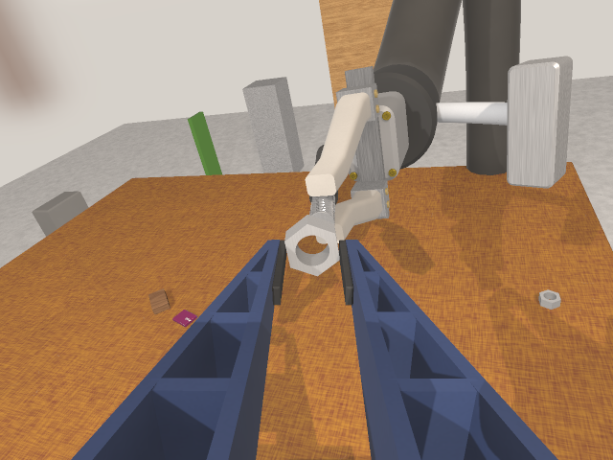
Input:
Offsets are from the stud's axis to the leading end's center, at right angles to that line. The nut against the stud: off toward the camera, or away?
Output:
toward the camera
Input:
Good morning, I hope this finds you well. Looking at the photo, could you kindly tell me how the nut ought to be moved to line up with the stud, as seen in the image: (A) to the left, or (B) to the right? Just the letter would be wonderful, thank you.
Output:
B
